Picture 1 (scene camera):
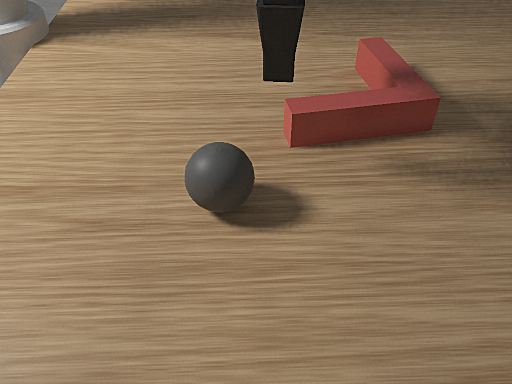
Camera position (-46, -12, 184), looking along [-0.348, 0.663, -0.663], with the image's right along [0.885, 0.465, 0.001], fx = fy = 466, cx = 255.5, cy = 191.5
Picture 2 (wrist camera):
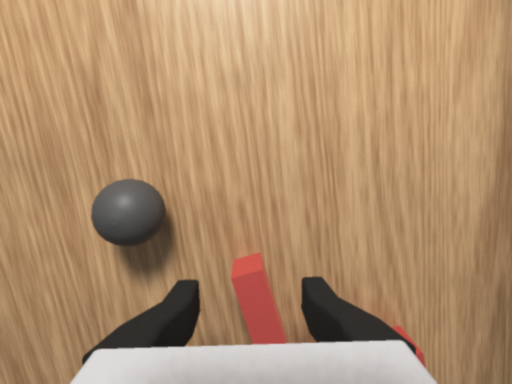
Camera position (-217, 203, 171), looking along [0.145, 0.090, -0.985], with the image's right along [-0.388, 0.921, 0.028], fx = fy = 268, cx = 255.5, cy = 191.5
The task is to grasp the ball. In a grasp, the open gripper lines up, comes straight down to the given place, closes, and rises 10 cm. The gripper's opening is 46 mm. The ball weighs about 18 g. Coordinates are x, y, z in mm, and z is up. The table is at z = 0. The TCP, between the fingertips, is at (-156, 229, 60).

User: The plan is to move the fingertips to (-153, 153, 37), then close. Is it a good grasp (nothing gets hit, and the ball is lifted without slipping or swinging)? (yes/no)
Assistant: no

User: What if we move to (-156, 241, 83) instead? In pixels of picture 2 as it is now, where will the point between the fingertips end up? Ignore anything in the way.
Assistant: (279, 339)
